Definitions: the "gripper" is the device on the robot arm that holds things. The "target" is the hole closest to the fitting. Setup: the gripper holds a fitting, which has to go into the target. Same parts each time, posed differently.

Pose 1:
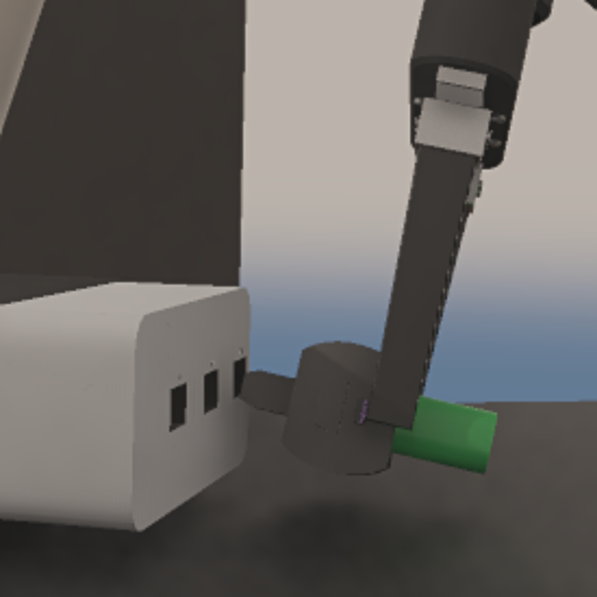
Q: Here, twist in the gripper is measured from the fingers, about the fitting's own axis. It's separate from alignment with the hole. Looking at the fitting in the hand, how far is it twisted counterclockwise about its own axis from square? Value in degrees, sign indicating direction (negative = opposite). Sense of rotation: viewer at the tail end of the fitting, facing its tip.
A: 3.5
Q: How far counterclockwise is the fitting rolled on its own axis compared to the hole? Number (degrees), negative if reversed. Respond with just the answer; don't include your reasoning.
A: -11.3
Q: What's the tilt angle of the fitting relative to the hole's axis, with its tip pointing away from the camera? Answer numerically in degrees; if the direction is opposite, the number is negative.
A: -6.7
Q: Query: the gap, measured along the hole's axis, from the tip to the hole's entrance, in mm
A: 3.1

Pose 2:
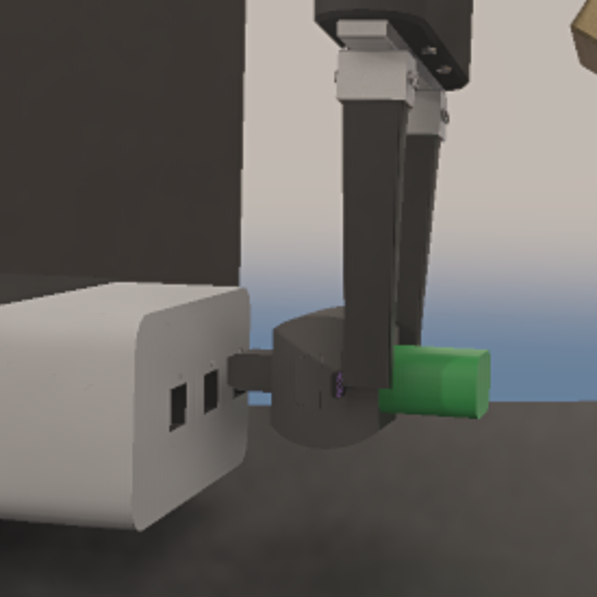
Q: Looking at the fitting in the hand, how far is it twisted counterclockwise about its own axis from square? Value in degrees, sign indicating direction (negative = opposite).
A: 7.2
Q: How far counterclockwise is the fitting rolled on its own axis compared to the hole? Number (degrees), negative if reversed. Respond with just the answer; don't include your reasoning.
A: -0.4
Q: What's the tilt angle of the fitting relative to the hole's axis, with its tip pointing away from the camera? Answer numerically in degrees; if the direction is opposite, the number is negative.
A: 1.1
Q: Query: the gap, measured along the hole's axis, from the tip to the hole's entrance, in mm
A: 0.3

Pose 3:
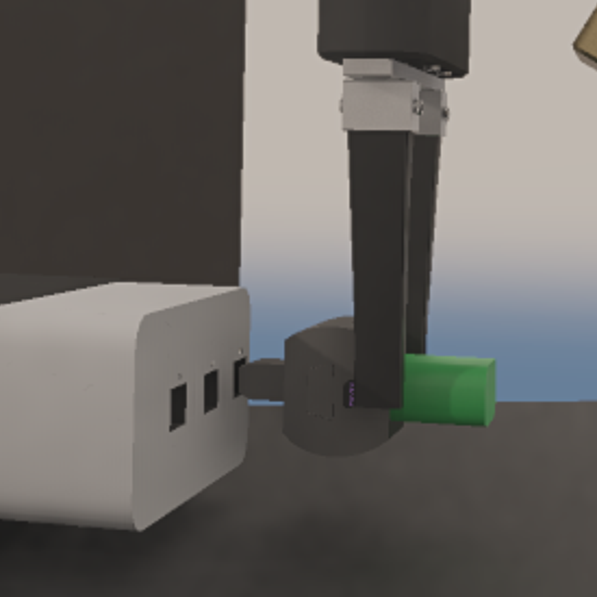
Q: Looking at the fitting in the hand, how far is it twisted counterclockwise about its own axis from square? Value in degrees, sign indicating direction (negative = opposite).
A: 0.0
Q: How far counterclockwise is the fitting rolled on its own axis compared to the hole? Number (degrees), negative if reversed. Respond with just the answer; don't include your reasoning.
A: 0.0
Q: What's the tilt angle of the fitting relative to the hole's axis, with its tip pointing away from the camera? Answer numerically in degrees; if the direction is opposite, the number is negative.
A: 0.0
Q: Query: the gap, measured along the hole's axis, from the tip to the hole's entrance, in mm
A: 1.3

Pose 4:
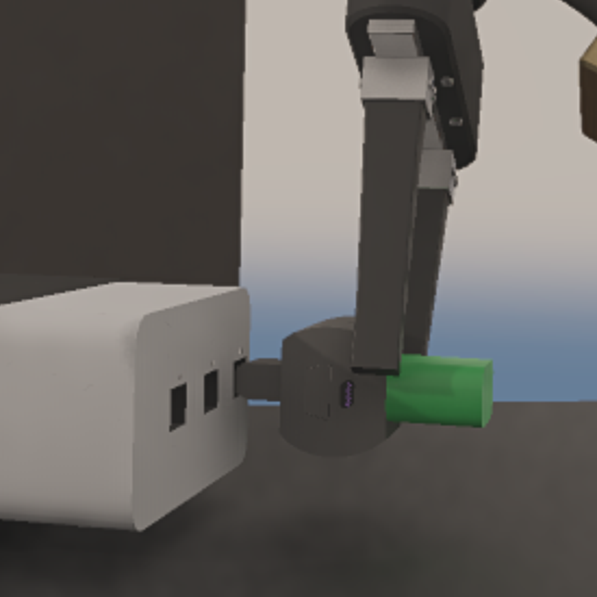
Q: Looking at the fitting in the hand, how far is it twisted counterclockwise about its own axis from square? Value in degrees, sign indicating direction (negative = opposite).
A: 23.8
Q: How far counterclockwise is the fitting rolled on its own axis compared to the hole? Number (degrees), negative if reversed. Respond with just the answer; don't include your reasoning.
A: 0.0
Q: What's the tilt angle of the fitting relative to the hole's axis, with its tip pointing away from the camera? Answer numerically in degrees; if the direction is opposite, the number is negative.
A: 0.0
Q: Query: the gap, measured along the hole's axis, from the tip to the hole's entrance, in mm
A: 0.2

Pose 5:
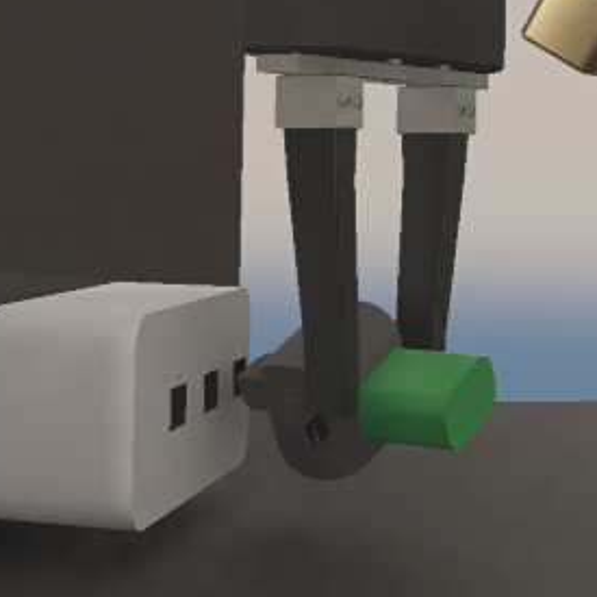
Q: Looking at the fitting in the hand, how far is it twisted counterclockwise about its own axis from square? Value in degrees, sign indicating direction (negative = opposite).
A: 25.1
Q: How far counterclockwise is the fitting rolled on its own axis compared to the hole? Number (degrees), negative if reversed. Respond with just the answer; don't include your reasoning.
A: 25.1
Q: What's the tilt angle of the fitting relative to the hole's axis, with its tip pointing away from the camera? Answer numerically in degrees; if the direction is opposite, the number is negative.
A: 20.6
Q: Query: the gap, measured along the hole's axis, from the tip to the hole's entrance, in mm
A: 4.0

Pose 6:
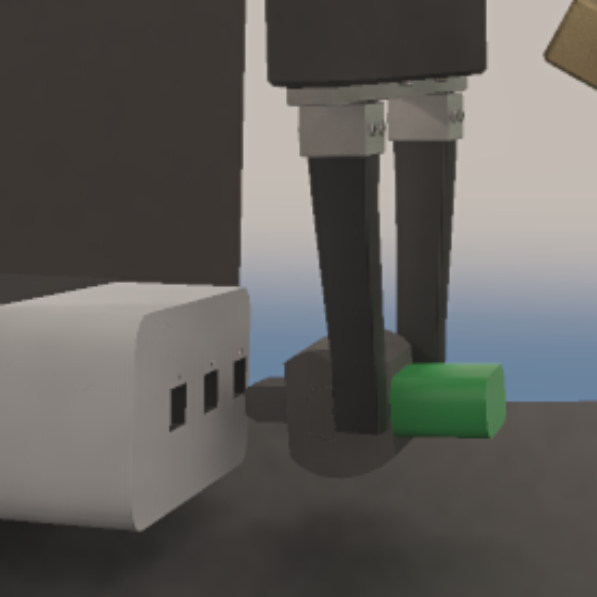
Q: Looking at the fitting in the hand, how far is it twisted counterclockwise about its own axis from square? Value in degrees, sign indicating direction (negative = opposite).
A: 0.5
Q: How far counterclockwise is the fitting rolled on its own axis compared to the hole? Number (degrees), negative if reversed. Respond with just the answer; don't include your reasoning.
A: 4.7
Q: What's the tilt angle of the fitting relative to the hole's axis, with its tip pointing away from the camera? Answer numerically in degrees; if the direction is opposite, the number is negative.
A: 5.1
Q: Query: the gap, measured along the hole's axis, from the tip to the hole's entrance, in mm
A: 4.3

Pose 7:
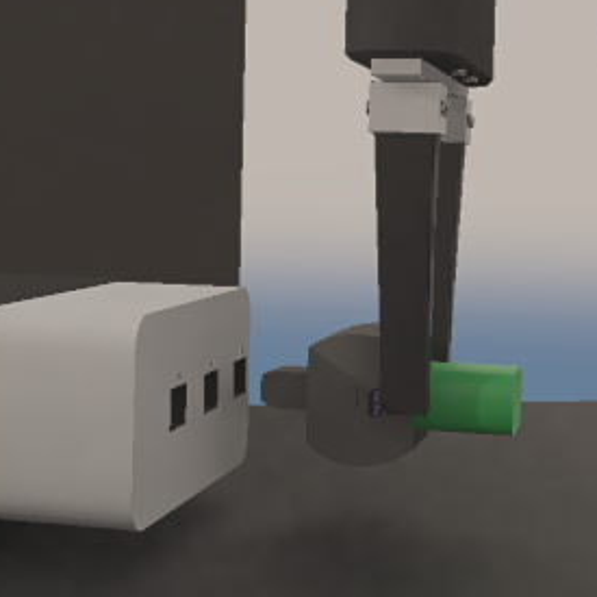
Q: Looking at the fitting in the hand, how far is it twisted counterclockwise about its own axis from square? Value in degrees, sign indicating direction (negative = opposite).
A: 1.5
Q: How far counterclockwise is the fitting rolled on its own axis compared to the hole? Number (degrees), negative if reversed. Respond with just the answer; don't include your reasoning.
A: 0.0
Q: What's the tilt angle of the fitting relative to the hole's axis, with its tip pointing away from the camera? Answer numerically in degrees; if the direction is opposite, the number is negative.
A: 0.0
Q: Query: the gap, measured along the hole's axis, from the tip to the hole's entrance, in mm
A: 10.7

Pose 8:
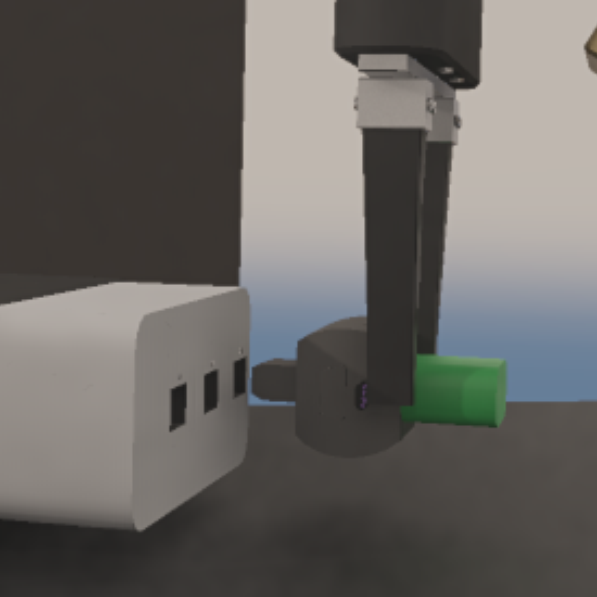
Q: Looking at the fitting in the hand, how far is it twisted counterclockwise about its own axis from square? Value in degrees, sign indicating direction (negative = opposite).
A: 3.5
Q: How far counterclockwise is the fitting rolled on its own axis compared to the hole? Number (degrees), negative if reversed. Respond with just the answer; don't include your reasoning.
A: 0.8
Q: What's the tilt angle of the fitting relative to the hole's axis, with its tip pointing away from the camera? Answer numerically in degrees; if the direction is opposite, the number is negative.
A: 0.0
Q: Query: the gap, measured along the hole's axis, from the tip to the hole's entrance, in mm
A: 4.4
